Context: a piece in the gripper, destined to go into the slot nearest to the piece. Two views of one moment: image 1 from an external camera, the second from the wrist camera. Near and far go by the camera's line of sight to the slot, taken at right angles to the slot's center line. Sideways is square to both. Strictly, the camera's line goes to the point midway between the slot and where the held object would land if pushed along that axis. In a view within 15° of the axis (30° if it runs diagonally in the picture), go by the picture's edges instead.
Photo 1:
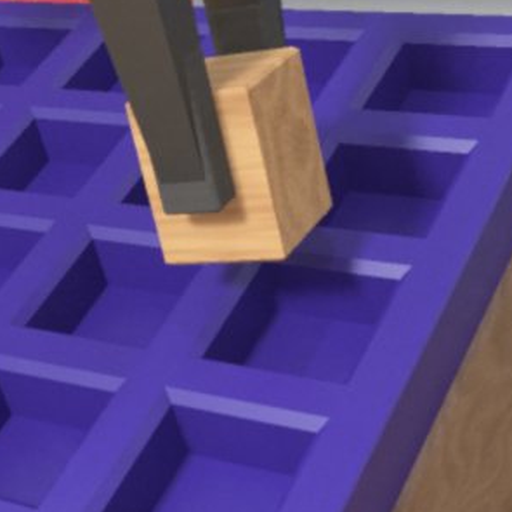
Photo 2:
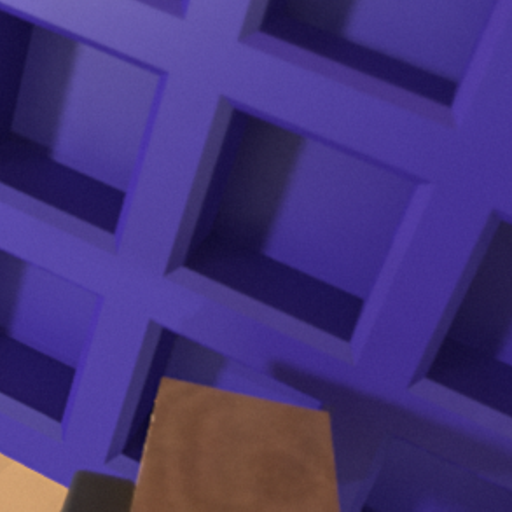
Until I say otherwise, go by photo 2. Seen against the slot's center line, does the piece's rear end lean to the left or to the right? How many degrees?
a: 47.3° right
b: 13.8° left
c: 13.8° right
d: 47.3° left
c
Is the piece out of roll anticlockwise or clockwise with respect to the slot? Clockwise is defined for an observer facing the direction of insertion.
Anticlockwise
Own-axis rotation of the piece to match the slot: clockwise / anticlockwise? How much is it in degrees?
Clockwise, 4.9°
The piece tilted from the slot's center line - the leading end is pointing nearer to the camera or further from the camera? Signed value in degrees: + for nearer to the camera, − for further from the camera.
-9.5
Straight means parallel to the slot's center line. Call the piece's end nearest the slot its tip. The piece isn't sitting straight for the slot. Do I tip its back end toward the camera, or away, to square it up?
Away
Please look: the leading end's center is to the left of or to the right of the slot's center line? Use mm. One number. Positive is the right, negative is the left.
4
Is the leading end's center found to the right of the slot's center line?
Yes
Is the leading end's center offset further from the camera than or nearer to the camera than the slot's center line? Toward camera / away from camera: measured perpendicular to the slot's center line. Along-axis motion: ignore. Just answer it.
Nearer
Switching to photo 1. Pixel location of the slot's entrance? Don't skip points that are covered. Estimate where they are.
[298, 310]
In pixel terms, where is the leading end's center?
[250, 237]
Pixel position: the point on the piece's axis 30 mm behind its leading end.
[214, 81]
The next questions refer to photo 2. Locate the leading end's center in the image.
[226, 463]
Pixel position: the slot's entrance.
[212, 437]
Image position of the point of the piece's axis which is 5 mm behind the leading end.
[224, 488]
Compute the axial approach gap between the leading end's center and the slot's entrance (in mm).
12 mm
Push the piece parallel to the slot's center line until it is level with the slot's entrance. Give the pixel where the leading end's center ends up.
[253, 407]
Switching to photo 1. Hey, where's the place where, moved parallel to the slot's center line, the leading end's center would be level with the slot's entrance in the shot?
[264, 289]
